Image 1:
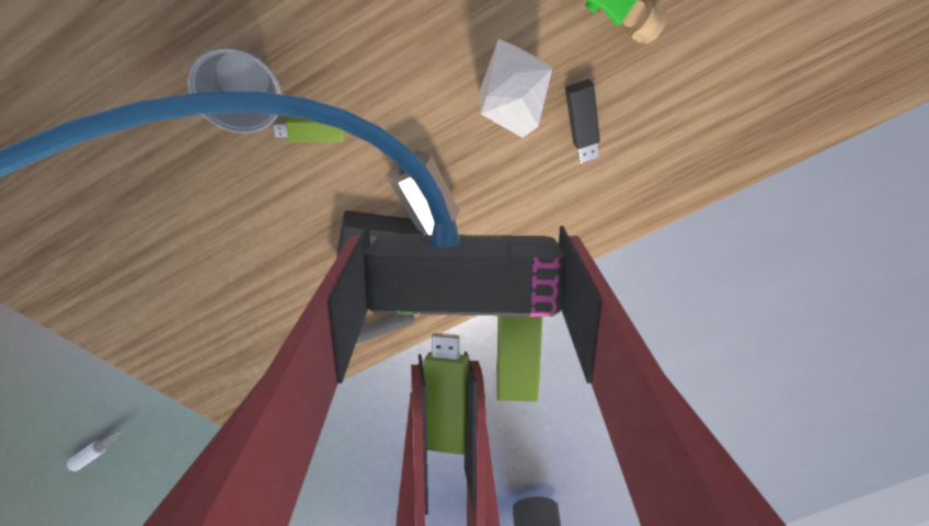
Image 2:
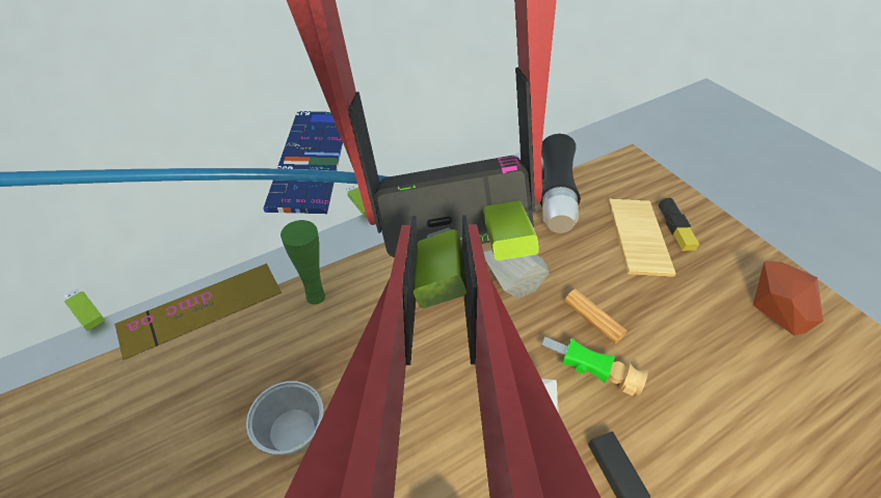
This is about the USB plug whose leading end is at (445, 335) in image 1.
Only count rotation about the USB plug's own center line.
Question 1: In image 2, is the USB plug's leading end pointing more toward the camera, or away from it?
away
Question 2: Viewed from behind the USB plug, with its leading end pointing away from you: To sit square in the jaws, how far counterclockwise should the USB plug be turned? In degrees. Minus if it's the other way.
-20
